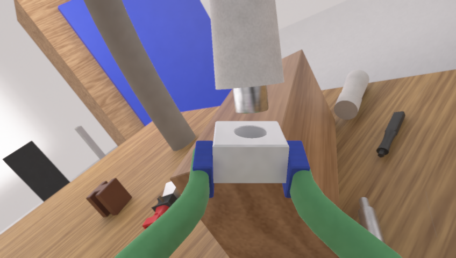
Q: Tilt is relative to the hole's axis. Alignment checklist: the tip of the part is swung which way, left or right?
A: right

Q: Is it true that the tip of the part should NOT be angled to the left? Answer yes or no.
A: no

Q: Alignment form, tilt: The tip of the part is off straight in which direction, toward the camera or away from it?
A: The tip is off straight by 11° toward the camera.

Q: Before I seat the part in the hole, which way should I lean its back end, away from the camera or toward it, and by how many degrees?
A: Toward the camera, by 11 degrees.

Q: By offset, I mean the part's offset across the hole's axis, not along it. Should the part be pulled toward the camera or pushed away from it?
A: pushed

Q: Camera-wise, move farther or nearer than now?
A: Farther
